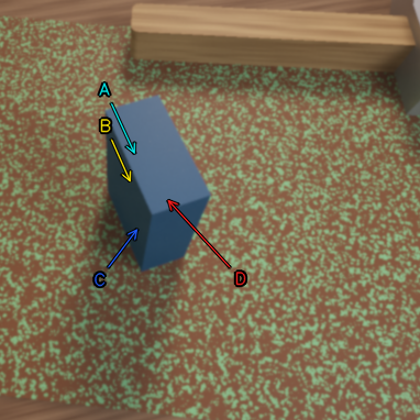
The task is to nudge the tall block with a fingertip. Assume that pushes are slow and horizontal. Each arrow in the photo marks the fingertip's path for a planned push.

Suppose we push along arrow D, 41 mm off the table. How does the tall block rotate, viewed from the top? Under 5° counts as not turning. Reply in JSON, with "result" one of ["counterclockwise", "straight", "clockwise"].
{"result": "straight"}
